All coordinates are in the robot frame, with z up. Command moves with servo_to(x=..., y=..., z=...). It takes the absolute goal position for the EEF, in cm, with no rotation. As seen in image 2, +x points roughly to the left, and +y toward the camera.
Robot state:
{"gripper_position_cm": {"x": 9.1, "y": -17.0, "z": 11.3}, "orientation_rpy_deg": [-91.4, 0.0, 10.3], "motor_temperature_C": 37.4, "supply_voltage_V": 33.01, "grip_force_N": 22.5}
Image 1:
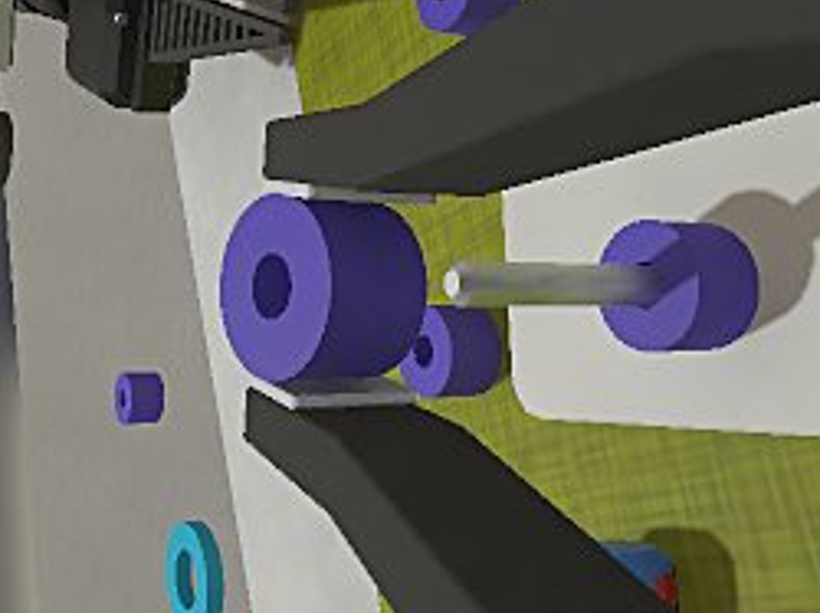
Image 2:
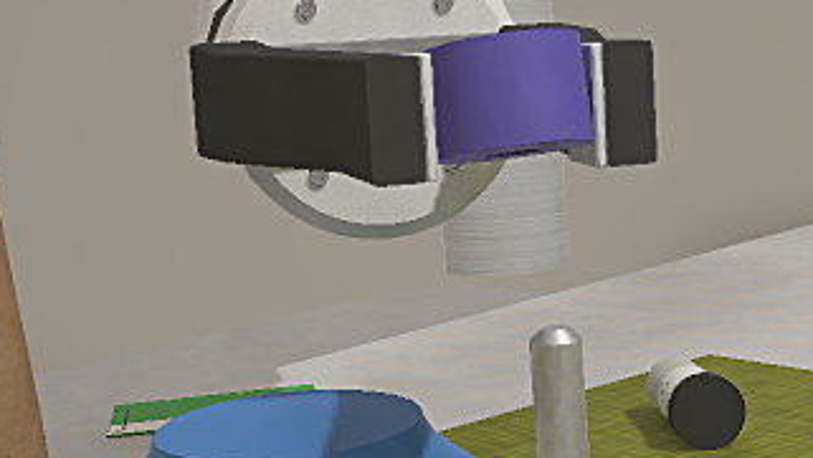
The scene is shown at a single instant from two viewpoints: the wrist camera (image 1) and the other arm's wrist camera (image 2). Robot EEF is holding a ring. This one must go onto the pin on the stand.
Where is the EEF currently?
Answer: {"x": 9.1, "y": -17.0, "z": 11.3}
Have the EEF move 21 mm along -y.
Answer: servo_to(x=9.1, y=-19.1, z=11.3)
